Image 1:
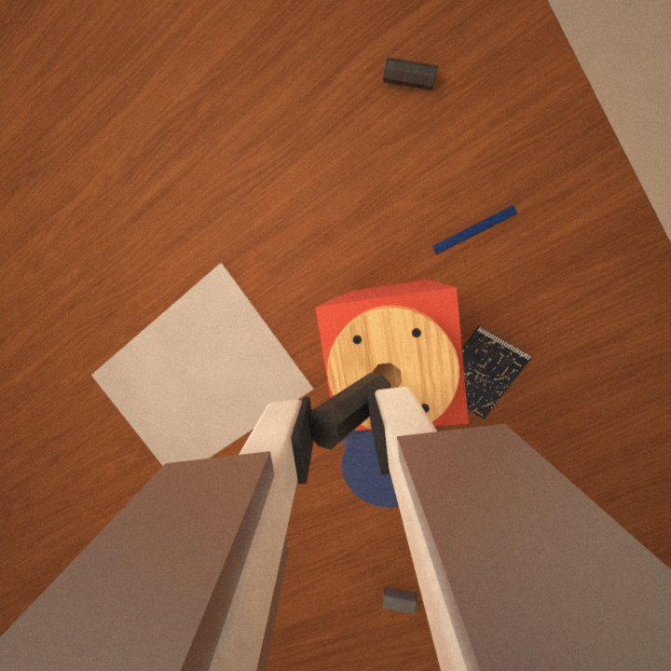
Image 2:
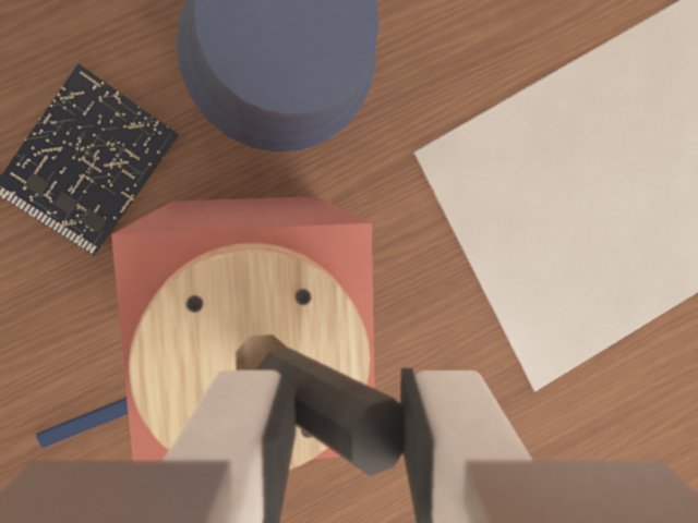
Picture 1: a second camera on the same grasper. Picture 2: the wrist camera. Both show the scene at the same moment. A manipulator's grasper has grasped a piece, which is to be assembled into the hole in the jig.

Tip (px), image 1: (377, 388)
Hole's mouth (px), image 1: (386, 377)
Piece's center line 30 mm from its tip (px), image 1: (334, 420)
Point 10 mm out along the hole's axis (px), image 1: (385, 385)
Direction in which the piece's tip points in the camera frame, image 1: [0.57, -0.23, 0.79]
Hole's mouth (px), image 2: (262, 361)
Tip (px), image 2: (279, 377)
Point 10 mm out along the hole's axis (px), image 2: (264, 375)
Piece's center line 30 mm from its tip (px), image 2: (358, 423)
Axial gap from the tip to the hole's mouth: 12 mm
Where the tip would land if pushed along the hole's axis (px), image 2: (277, 359)
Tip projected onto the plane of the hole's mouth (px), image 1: (378, 378)
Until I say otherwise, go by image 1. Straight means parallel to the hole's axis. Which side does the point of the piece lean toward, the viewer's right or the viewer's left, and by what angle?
The viewer's right, 24.9°
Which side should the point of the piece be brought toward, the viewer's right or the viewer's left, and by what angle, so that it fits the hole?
The viewer's left, 24.9°
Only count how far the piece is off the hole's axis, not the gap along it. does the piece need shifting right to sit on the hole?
yes
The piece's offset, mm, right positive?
-3 mm
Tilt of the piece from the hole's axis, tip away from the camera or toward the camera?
Toward
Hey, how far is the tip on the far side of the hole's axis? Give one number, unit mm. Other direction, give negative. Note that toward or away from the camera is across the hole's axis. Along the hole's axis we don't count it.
1
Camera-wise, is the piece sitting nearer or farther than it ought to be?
farther
